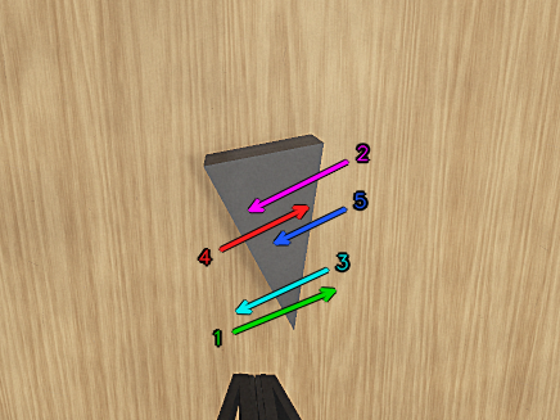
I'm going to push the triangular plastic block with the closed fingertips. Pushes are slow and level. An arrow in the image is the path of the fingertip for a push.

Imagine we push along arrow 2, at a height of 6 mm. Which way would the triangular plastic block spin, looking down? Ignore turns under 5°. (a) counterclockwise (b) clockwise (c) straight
a
